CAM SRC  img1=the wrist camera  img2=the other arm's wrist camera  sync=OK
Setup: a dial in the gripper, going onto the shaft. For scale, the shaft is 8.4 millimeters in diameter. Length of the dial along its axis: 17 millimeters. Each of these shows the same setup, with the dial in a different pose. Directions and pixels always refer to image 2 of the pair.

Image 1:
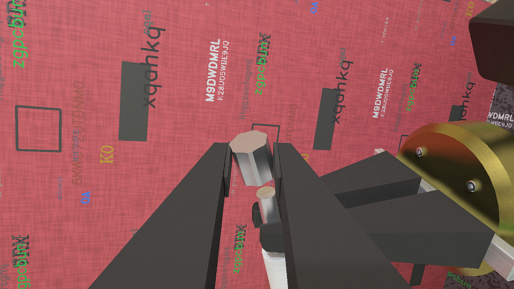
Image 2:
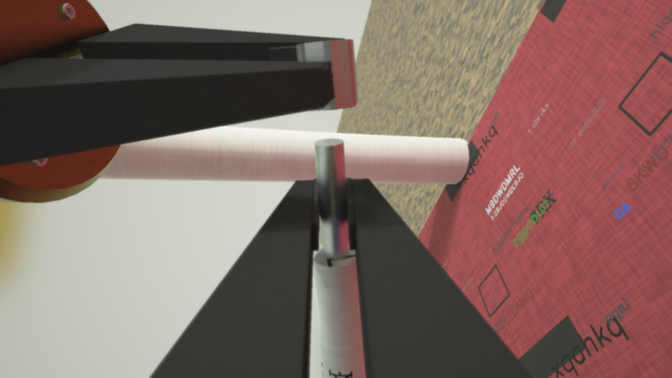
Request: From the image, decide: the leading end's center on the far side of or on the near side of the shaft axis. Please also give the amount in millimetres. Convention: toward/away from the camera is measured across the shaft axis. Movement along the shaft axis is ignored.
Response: Far side, 1.5 mm

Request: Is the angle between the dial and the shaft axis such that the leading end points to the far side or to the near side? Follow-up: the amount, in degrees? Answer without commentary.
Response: Near side, 4°
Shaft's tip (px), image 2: [329, 142]

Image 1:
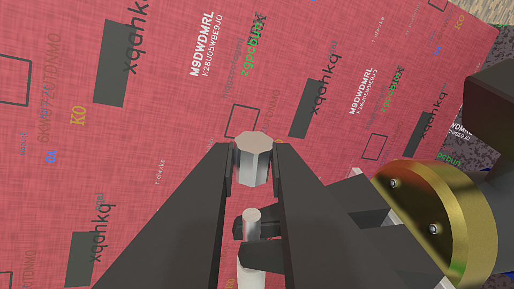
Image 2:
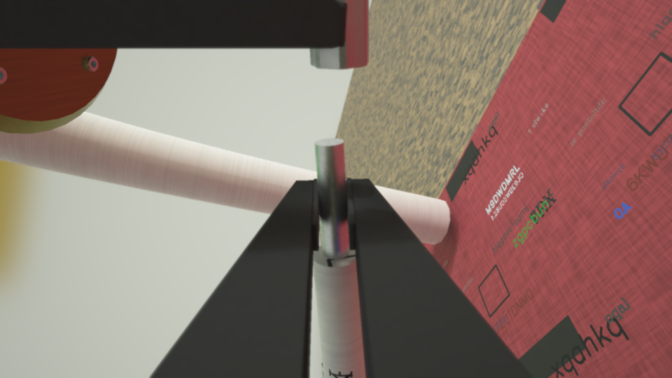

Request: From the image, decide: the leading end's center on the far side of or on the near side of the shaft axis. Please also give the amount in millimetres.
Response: Near side, 0.7 mm

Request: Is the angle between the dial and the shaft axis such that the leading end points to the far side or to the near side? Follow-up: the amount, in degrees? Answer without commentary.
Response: Far side, 5°
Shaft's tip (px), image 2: [329, 142]

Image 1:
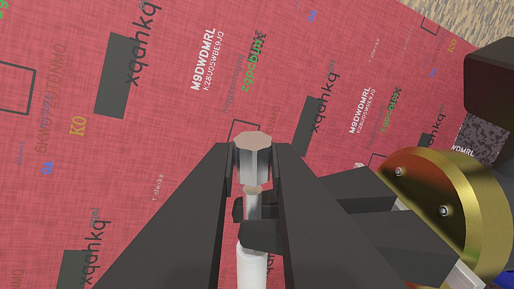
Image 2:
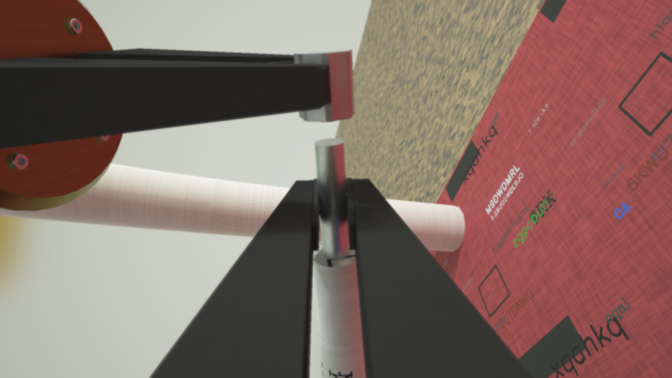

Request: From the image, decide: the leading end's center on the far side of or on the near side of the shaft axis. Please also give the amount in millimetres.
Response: 0.0 mm

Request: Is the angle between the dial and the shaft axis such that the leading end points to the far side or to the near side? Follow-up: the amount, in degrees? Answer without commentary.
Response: 0°
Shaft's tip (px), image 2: [329, 142]

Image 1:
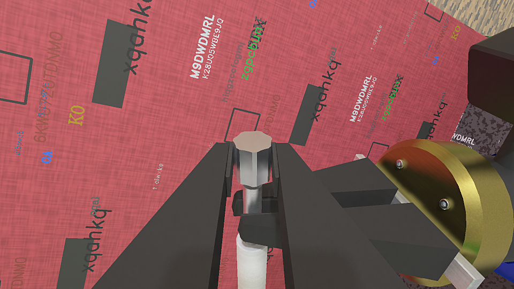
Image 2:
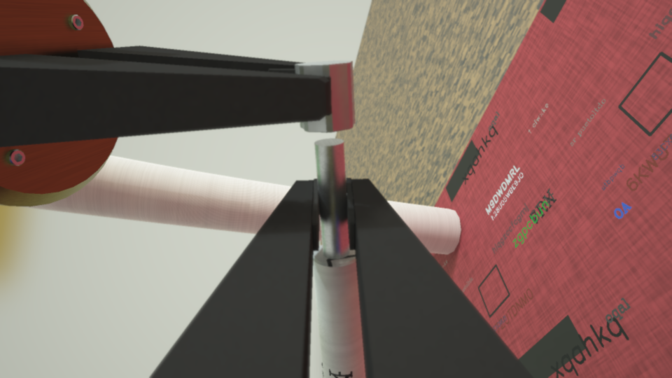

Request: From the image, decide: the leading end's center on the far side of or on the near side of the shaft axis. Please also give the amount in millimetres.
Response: Near side, 0.1 mm

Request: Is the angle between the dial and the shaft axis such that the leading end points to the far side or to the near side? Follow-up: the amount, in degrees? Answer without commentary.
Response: Near side, 1°
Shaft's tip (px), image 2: [329, 142]

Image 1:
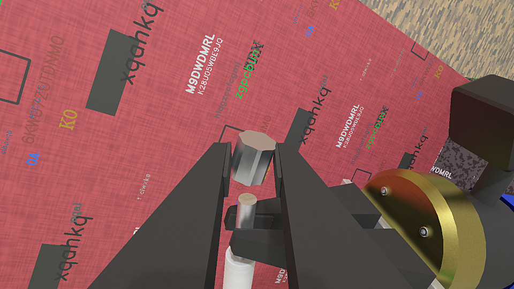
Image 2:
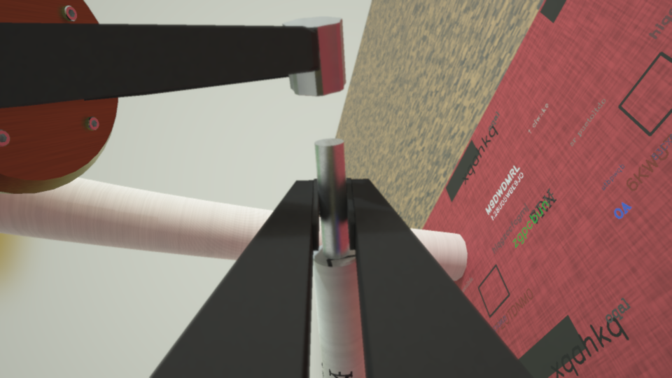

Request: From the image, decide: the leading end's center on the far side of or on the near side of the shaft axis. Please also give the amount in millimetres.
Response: Far side, 2.4 mm

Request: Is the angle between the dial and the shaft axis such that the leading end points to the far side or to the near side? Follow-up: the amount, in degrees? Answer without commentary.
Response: Far side, 10°
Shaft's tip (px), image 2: [329, 142]

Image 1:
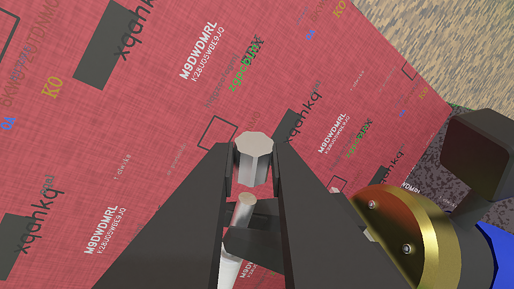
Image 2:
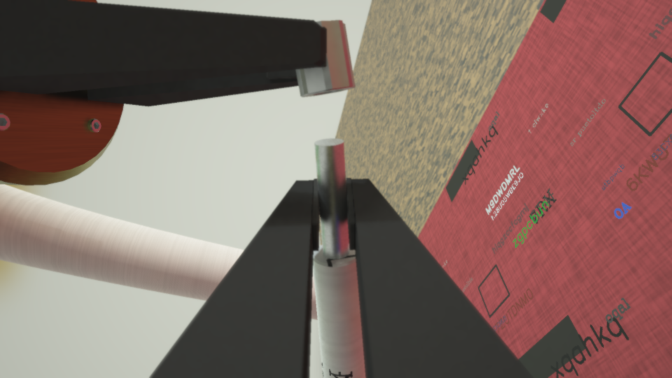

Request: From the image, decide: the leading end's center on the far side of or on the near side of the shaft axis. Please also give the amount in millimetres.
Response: Far side, 2.2 mm

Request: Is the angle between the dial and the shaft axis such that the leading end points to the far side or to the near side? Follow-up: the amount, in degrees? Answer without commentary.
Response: Near side, 11°
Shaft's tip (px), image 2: [329, 142]
